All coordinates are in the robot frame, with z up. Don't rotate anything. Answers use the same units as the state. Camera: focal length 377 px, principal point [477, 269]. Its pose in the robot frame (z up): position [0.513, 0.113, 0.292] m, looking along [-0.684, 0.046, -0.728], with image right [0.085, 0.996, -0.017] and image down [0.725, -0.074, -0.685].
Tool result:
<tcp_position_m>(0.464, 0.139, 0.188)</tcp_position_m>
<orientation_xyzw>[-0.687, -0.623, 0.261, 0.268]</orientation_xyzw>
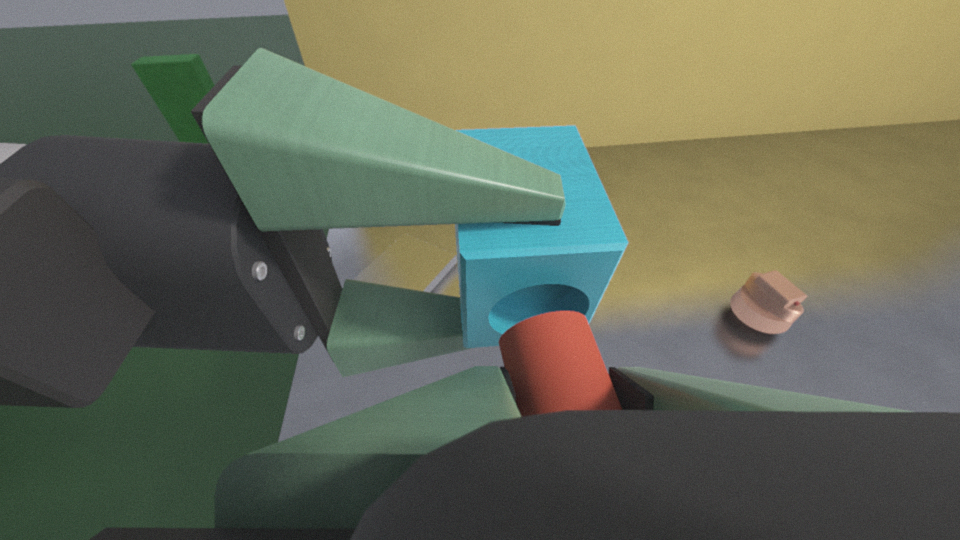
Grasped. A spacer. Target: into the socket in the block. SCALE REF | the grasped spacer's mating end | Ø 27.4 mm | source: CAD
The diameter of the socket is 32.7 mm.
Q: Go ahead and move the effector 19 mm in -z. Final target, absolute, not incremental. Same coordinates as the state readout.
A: (0.464, 0.139, 0.169)
